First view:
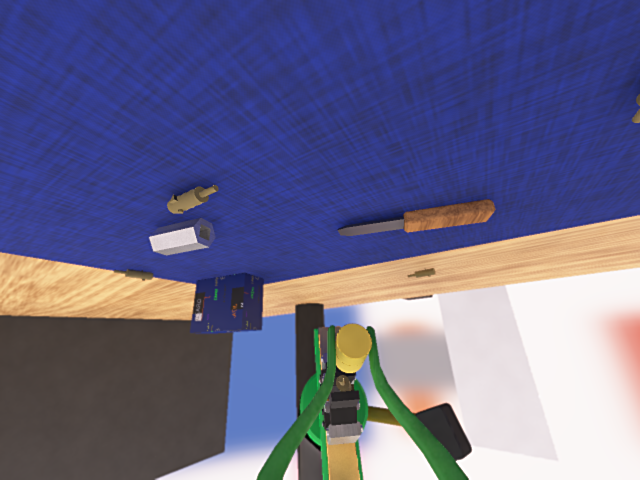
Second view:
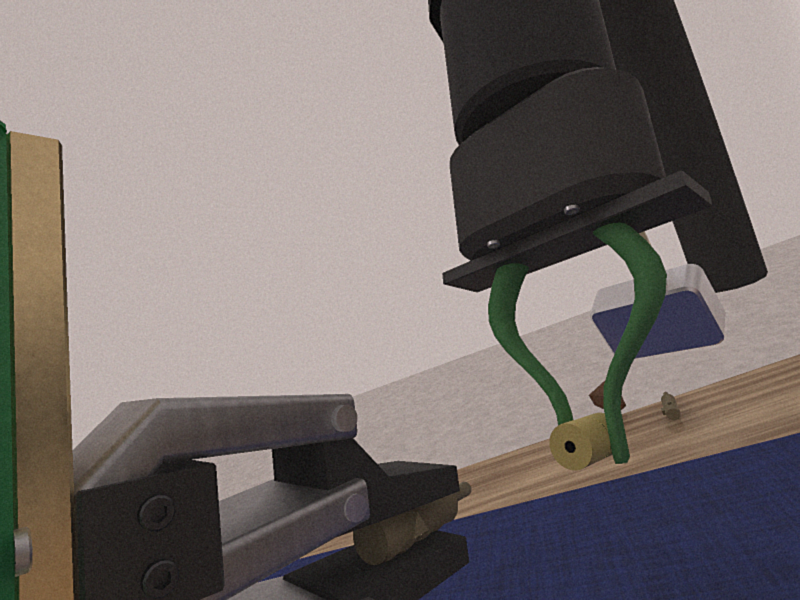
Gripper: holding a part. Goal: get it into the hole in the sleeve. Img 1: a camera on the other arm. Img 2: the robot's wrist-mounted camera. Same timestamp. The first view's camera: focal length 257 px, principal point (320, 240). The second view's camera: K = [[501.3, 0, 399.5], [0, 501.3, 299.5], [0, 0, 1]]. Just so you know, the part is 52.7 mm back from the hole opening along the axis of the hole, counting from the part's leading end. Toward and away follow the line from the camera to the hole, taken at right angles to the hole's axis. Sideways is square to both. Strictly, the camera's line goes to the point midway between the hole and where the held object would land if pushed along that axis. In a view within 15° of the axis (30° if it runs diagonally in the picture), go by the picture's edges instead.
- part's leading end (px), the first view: (340, 379)
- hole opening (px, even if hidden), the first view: (348, 356)
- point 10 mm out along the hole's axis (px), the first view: (346, 361)
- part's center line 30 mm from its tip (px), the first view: (345, 387)
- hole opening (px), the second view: (569, 446)
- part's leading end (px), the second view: (465, 488)
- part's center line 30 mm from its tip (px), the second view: (394, 527)
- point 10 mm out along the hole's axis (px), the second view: (553, 453)
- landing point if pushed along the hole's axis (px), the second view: (569, 447)
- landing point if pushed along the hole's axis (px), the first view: (348, 356)

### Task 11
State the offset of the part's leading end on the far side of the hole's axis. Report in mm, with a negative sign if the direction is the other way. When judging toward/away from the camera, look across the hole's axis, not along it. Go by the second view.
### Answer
0.2

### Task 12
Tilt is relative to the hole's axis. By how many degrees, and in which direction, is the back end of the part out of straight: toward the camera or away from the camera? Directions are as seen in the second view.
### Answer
10°, toward the camera

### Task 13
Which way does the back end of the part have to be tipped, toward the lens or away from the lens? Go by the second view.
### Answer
Away from the lens

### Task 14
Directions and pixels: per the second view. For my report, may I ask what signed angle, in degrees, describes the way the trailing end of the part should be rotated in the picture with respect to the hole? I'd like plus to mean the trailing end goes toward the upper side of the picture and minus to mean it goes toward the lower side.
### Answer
+4°

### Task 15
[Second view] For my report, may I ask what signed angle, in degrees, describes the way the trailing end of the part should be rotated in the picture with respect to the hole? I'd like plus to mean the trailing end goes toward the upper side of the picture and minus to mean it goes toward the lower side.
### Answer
+4°
